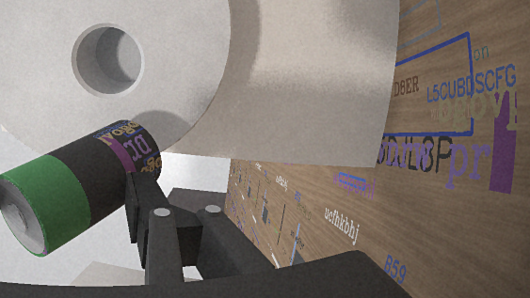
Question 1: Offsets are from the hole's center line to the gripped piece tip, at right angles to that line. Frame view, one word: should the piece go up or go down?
up

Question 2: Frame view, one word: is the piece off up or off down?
down

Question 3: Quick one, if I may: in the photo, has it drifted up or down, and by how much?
Down, 38 mm

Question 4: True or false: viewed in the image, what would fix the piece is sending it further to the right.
False

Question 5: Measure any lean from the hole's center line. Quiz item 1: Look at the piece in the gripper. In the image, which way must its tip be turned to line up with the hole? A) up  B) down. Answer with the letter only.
B

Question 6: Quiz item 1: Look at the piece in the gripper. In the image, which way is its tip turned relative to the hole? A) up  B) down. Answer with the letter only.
A

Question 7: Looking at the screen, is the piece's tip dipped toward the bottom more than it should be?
No

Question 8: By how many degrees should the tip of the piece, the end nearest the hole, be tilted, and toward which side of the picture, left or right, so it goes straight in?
26° to the left

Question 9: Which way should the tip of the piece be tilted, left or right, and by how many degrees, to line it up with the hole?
Left, 26 degrees
